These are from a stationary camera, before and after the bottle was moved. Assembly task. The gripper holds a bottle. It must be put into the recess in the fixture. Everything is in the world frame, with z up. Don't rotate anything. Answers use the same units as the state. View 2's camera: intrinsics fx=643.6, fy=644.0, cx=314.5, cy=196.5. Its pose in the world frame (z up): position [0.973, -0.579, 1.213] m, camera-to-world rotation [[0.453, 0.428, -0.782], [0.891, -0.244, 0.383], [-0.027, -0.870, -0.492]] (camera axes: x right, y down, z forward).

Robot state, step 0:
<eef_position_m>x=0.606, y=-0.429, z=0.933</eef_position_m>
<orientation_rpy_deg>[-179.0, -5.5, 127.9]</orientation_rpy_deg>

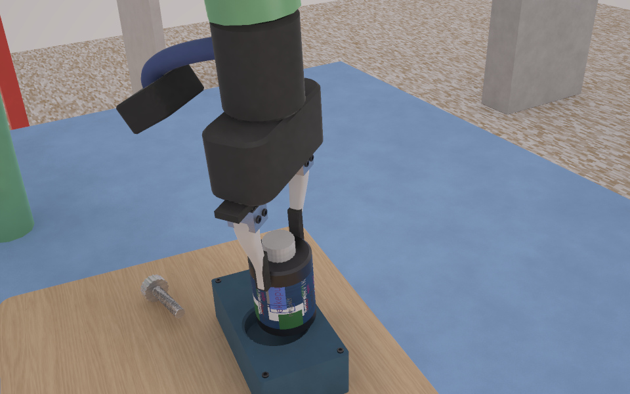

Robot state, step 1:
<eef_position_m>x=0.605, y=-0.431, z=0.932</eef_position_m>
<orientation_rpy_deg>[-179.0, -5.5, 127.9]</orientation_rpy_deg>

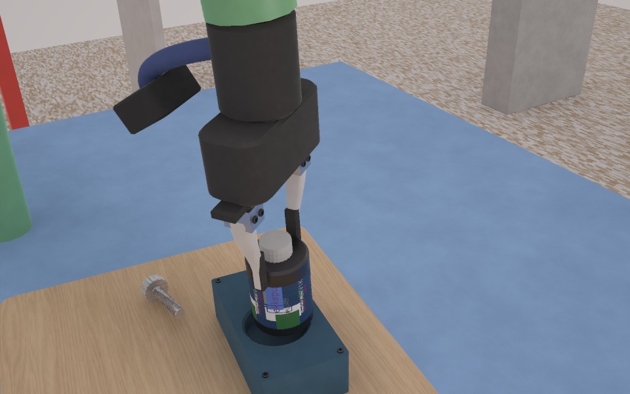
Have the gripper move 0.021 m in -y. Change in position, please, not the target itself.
x=0.000, y=-0.021, z=0.000
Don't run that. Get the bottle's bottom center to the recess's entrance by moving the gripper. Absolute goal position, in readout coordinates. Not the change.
x=0.607, y=-0.438, z=0.930
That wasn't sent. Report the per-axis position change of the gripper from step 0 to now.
x=-0.001, y=-0.002, z=-0.001
